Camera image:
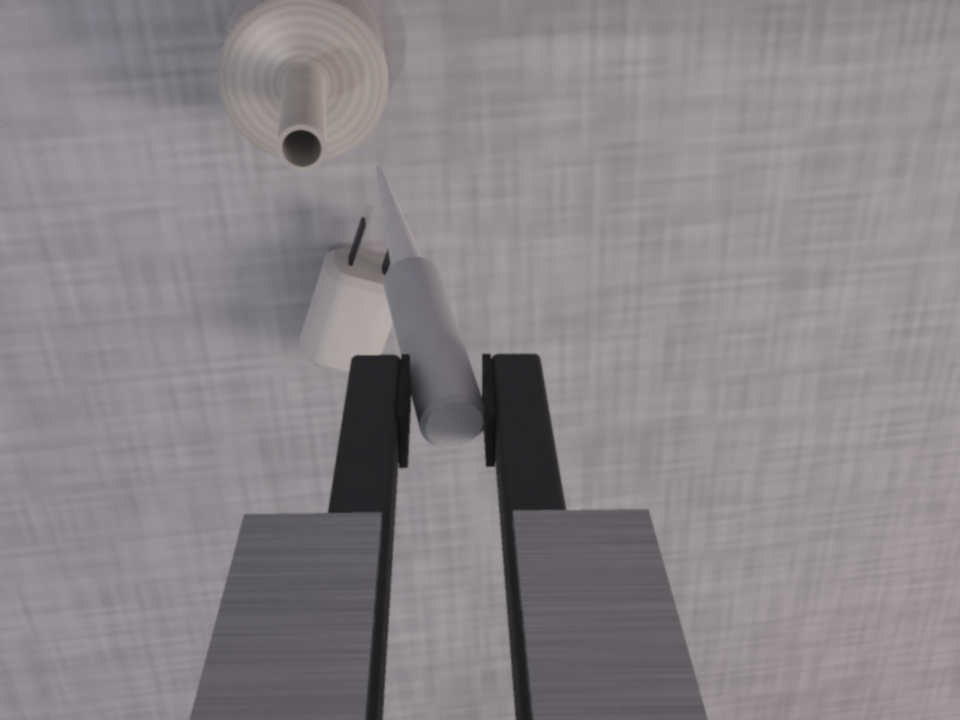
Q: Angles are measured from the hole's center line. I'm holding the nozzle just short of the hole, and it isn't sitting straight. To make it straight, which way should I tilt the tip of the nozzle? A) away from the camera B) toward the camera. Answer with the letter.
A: A
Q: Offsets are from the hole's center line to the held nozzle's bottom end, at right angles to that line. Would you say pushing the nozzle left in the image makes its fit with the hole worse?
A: No
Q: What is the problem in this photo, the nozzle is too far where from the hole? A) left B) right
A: B
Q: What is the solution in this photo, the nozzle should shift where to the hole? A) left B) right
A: A
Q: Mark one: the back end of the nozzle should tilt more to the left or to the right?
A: left
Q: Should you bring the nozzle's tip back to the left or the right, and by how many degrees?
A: The right, 4.6°
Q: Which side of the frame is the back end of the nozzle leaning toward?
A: Right
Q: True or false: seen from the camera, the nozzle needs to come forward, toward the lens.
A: False
